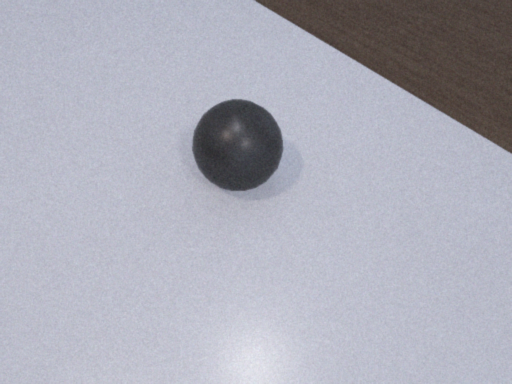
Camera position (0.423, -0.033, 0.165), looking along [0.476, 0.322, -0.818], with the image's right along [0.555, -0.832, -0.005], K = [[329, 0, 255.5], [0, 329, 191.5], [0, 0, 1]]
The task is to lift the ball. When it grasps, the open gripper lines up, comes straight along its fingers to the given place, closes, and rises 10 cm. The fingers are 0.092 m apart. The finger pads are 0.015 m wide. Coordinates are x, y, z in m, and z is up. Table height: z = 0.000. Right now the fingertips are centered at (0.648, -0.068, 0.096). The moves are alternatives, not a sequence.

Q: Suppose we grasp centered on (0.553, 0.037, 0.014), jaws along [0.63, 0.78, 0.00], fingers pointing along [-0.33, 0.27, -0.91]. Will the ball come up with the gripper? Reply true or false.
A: false

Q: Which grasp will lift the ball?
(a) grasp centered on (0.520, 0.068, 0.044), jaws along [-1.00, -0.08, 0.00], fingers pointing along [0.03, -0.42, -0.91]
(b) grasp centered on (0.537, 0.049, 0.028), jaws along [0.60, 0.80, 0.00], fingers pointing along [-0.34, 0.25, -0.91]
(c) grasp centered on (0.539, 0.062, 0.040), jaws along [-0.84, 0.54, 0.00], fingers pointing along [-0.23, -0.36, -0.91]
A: (b)

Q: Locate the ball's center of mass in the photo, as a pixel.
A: (238, 146)

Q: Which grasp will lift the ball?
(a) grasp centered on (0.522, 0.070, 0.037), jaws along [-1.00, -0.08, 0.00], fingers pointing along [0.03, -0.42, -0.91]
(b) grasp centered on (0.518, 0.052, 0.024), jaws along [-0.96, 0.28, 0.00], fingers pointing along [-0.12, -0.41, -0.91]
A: (b)
